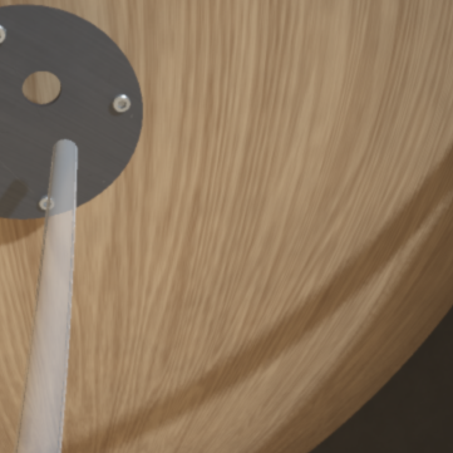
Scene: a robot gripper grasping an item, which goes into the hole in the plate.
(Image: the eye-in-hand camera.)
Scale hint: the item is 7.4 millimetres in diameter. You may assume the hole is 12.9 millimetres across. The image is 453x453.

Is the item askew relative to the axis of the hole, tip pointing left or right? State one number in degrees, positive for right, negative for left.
+9

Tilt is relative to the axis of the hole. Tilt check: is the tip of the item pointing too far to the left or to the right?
right

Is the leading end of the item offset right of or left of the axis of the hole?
Right

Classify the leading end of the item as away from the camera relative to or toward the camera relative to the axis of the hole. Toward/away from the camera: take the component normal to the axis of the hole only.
Away

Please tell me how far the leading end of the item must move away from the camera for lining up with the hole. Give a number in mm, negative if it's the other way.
-13.4
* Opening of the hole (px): (41, 89)
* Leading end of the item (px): (65, 149)
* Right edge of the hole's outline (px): (61, 85)
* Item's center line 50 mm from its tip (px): (55, 271)
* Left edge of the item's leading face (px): (53, 151)
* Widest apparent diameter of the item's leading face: 24 px
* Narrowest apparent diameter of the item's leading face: 20 px
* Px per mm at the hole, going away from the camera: 2.8
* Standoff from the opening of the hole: 18.6 mm
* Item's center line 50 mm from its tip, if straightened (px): (90, 270)
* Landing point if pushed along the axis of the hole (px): (58, 122)
